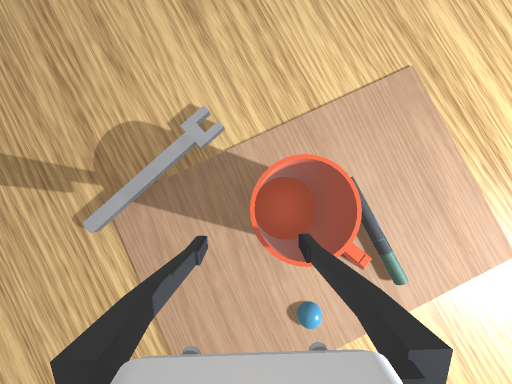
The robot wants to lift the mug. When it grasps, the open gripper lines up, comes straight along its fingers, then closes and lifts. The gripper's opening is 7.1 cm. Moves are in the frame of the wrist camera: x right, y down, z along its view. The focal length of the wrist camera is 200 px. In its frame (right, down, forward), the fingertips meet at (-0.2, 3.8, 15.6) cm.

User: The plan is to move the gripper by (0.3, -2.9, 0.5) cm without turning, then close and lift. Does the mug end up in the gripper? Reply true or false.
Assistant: true
